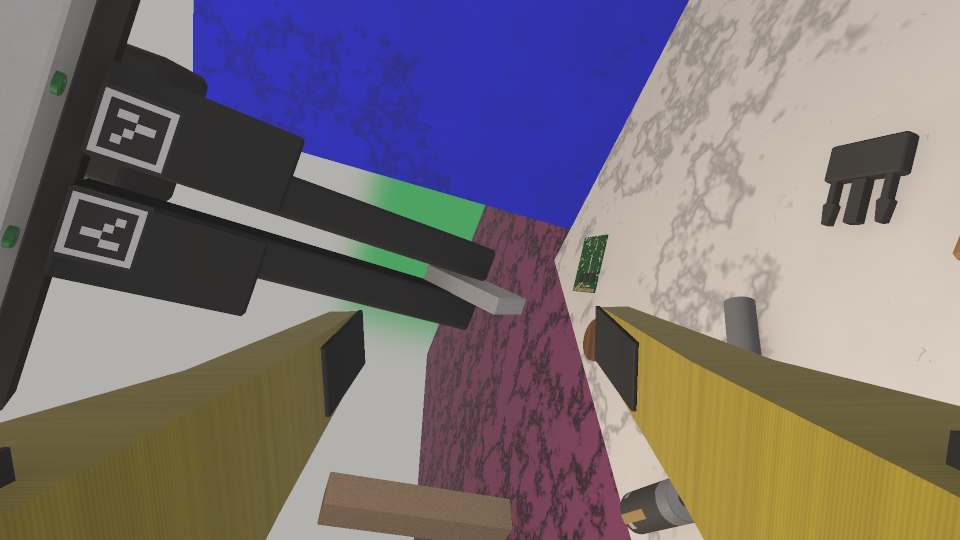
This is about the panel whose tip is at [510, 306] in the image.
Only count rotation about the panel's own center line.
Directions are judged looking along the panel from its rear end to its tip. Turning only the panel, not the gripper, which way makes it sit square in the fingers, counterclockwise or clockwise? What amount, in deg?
Counterclockwise, 7°
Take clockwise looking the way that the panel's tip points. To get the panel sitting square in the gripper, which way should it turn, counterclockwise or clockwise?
Counterclockwise
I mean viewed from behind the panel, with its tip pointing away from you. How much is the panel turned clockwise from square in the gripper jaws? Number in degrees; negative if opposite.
7
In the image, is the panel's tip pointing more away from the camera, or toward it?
Toward
